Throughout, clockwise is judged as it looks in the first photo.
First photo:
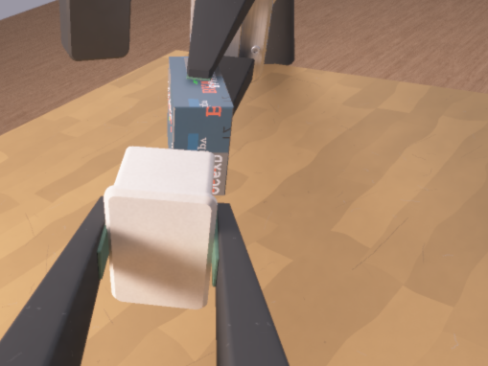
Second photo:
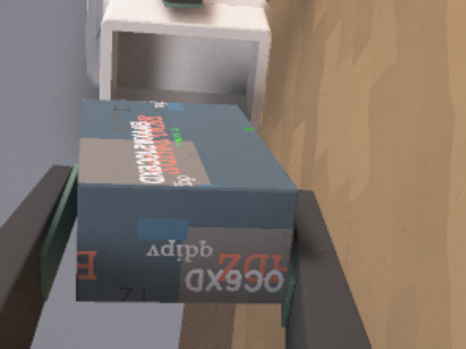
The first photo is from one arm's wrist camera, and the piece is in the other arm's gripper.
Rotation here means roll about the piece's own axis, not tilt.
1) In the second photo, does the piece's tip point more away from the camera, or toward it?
Away

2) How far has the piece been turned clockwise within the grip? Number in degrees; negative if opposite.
1
